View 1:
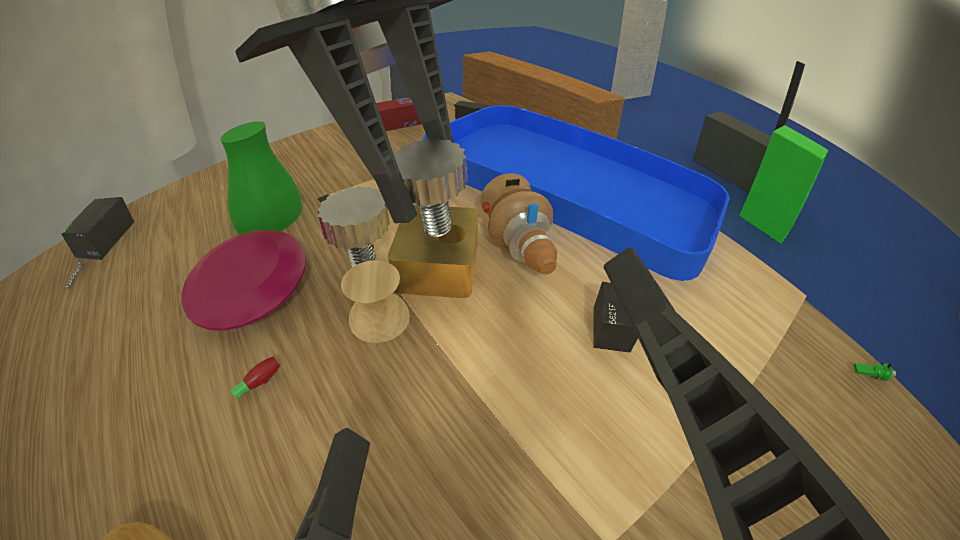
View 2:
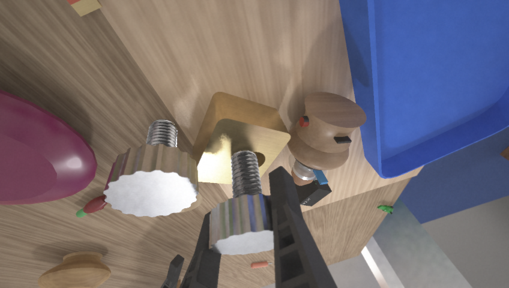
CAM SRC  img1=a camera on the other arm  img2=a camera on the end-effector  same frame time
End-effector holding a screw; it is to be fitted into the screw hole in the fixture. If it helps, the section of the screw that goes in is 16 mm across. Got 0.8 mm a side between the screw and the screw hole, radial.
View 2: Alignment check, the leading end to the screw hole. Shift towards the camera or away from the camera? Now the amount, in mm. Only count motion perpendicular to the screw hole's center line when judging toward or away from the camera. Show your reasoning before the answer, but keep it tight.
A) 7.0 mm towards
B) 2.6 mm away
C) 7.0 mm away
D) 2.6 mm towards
View 2: leading end at [243, 157], screw hole at [251, 161]
View 1: leading end at [437, 228], screw hole at [449, 233]
Let g be the gap along the axis, d the offset away from view 2's camera, and s the offset to the right in view 2
s ≈ -4.3 mm
In view 2 it looks -3.6 mm out along the axis: 0.79 g + 0.62 d + 0.01 s = -3.6
In view 1 it looks 3.5 mm out along the axis: 0.79 g - 0.55 d + 0.27 s = 3.5
Solving: g = 1.0 mm, d = -7.0 mm
=> C

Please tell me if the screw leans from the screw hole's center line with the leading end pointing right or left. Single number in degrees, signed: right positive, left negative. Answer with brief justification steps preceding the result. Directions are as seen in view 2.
Leading end at [243, 157]
30 mm back along its center line: [249, 205]
If it were straight, that would be at [255, 202]
The difference has a component of 6.7 px left
At about 2.01 px/mm, that's 6.7 / 2.01 = 3.3 mm
Its tail end leans asin(3.3 / 30) = 6° that way, so its leading end points right
=> 6

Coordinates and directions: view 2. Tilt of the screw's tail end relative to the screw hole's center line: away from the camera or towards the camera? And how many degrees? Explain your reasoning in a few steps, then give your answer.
If it were straight, the screw would be seen about 50° from end-on
It's seen about 54° from end-on
Its tail end leans 54 - 50 = 4° away from the camera, so its leading end points towards the camera
=> away, 4°

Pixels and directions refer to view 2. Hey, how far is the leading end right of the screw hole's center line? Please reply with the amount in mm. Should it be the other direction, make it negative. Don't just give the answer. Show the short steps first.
Leading end at [243, 157], screw hole at [251, 161]
Gap along the axis ≈ 1.1 mm
Pushed straight in, it lands at [243, 156]
Its miss has a component of 7.0 px left
Scale that way ≈ 1.63 px/mm
Offset = 7.0 / 1.63 = 4.3 mm
=> -4.3
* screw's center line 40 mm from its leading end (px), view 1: [428, 170]
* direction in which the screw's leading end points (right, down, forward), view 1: [0.04, 0.65, 0.76]
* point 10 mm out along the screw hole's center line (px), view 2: [255, 174]
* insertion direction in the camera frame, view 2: [-0.22, -0.70, 0.68]
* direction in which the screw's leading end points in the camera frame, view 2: [-0.12, -0.76, 0.63]
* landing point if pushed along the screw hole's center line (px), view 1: [437, 229]
